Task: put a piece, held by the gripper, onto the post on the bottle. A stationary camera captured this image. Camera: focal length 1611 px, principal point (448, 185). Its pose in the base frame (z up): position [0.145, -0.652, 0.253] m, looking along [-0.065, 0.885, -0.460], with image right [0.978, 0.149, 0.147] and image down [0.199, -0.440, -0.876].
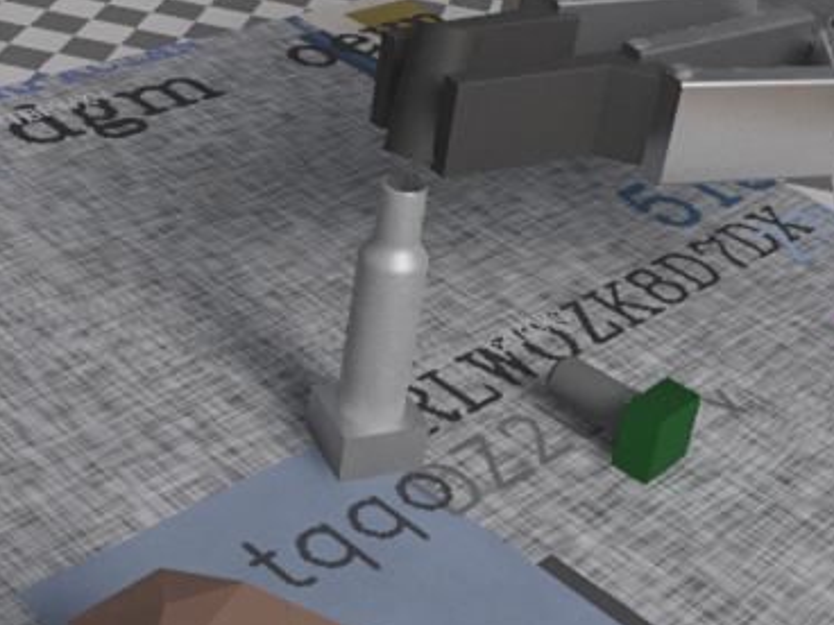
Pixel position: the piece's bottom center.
(414, 158)
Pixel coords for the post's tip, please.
(404, 183)
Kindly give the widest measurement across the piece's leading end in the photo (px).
67
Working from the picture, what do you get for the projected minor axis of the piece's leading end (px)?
3
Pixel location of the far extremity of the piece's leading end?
(413, 156)
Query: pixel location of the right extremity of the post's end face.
(427, 186)
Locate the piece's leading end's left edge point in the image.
(382, 149)
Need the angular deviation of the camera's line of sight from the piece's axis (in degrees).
87.5
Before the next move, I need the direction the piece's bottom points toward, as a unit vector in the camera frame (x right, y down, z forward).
[-0.26, 0.96, 0.05]
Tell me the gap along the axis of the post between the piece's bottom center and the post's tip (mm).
8.7
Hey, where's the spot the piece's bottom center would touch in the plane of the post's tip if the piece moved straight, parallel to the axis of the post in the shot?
(409, 191)
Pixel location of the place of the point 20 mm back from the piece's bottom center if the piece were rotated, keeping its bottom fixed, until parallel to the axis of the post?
(427, 79)
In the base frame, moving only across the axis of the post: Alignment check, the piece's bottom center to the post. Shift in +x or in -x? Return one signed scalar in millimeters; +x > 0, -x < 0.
-1.9
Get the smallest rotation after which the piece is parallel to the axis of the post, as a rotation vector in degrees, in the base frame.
[25, -4, 0]
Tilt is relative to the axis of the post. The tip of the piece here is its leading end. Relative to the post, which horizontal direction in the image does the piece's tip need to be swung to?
Right
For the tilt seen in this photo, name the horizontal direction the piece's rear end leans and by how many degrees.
Right, 6.2°
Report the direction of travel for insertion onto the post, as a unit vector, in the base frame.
[0.00, 0.00, -1.00]
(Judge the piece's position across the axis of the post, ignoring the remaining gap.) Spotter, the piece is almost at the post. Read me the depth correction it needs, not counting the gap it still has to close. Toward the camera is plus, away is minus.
-3.6 mm
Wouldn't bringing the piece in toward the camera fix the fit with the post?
No
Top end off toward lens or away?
away
